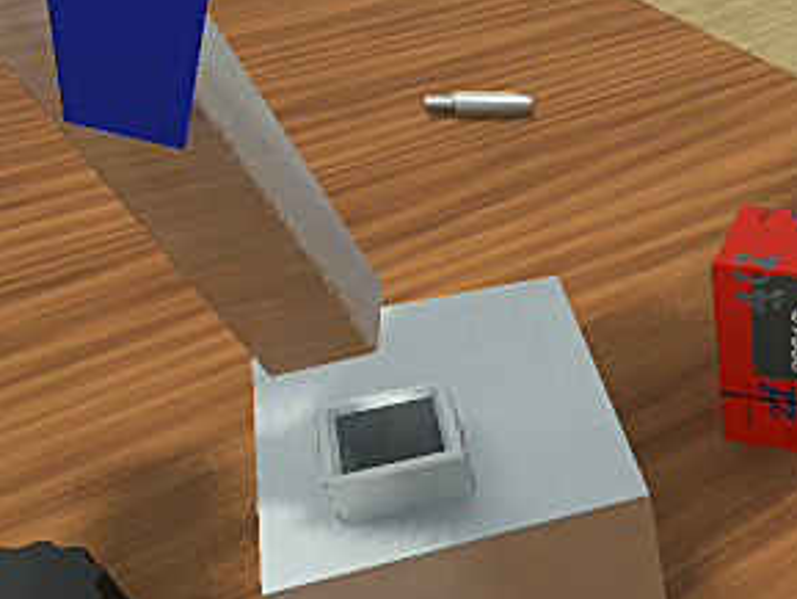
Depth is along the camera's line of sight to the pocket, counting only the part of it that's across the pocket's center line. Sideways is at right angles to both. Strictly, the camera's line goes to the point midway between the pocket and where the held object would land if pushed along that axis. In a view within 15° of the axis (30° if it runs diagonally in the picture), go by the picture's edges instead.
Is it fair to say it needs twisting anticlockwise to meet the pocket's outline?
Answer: Yes
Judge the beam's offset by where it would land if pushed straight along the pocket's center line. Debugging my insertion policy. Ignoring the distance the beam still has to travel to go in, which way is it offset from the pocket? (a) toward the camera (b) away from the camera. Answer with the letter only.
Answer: a
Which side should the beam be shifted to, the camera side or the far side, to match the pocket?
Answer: The far side, 6.9 mm.
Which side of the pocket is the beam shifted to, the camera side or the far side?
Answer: The camera side, 6.9 mm.
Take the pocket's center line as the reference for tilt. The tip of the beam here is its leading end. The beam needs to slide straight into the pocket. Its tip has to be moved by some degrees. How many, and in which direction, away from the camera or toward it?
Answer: 4 degrees, toward the camera.
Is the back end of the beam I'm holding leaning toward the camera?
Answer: Yes.
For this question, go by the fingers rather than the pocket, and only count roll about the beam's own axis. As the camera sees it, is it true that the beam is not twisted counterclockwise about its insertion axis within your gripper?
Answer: Yes
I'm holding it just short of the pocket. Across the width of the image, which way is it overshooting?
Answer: To the left.
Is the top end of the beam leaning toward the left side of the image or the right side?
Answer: Left side
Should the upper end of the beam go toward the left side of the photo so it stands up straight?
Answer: No
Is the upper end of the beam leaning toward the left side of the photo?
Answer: Yes
